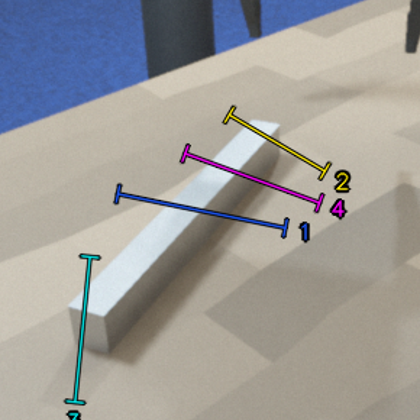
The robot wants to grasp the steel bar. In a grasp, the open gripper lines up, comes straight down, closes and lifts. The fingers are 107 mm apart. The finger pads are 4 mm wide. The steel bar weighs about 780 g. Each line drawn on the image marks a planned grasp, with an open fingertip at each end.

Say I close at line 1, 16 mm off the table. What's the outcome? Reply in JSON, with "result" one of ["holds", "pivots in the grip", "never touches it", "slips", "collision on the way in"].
{"result": "holds"}
